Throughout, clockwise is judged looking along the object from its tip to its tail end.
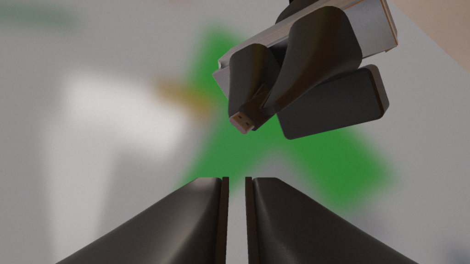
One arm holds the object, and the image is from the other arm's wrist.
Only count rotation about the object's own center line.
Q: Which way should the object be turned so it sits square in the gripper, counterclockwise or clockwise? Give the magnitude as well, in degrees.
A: Clockwise, 28 degrees

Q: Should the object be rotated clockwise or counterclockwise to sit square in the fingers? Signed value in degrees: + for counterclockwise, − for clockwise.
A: -28
